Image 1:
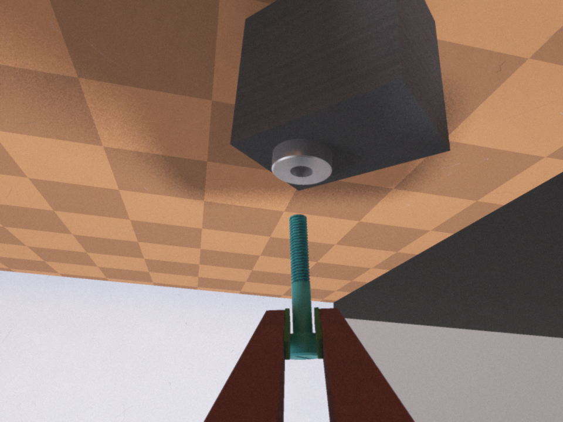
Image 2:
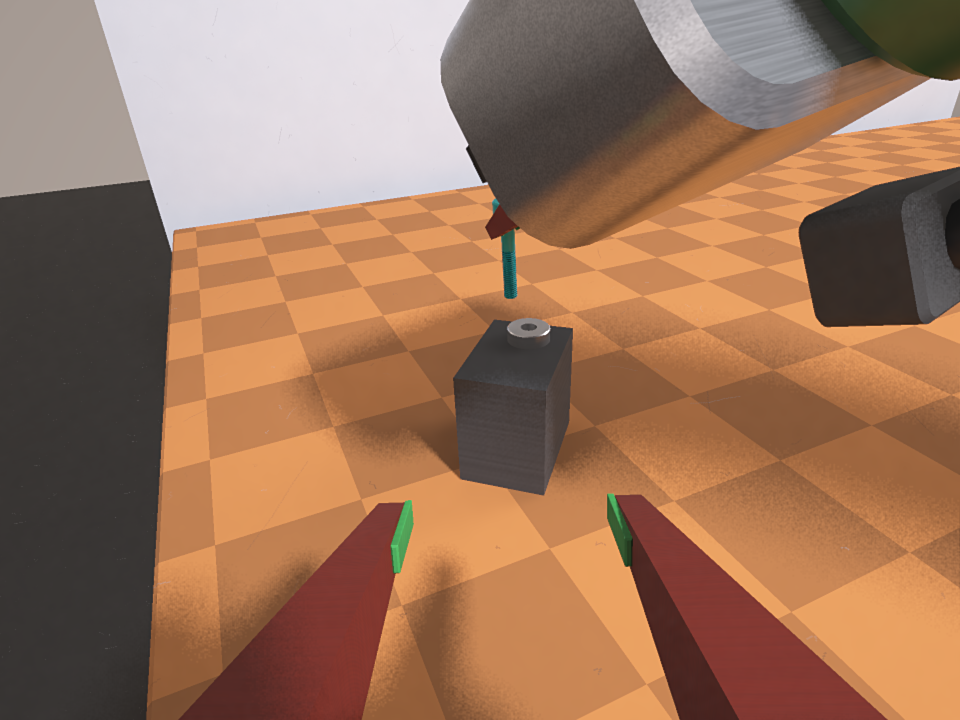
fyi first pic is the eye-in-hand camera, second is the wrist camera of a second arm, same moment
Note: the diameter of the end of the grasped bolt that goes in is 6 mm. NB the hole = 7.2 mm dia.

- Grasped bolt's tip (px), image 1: (297, 217)
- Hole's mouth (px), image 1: (301, 171)
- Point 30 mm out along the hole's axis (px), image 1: (297, 265)
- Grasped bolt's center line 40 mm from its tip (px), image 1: (303, 344)
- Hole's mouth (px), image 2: (528, 327)
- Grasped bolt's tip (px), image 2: (510, 296)
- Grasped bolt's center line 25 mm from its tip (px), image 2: (508, 243)
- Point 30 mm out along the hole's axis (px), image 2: (528, 261)
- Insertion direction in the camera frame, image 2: [0.04, 0.87, 0.49]
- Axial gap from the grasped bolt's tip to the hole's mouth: 10.2 mm
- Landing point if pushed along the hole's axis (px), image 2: (511, 317)
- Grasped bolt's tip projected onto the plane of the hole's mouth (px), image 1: (299, 189)
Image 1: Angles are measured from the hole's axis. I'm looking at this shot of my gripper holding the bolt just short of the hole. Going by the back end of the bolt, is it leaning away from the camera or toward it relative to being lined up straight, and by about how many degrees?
Toward the camera, 2.9°
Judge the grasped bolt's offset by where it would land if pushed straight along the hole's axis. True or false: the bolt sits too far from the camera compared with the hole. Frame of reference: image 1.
True
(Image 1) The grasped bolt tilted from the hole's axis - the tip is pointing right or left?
Left
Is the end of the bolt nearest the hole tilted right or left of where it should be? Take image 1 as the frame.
left
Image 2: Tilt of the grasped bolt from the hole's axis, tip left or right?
Right
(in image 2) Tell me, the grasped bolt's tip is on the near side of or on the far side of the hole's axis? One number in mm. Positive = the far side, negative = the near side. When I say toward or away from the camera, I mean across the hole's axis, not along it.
10.2
